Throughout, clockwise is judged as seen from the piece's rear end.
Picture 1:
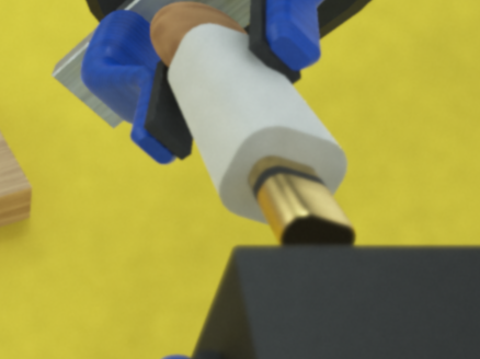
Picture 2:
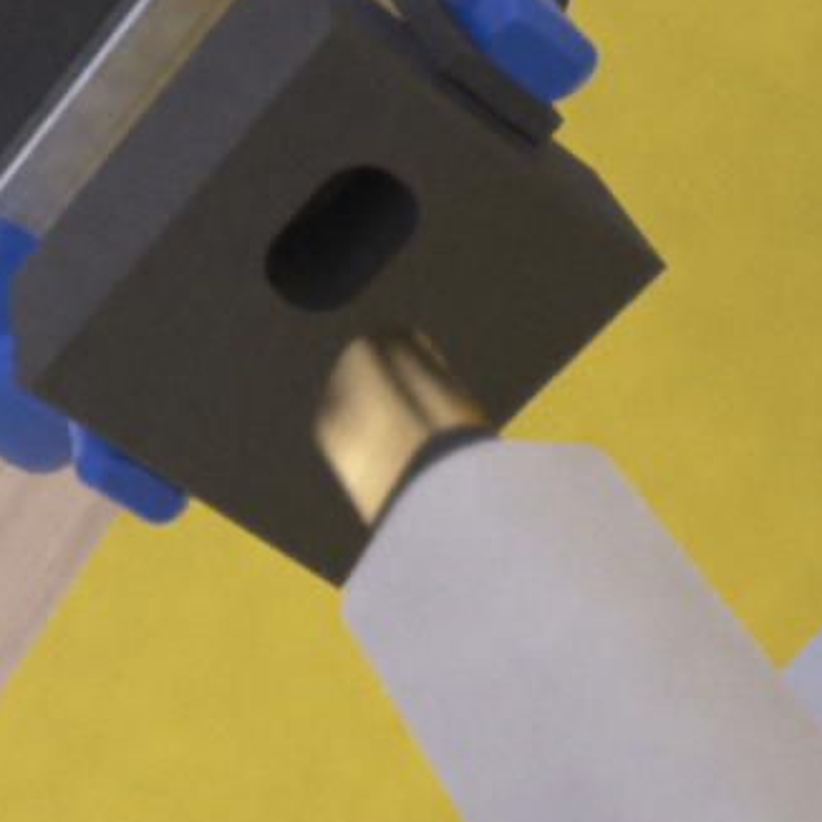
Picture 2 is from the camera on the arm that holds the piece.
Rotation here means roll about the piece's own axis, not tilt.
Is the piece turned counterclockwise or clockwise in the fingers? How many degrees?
21° clockwise
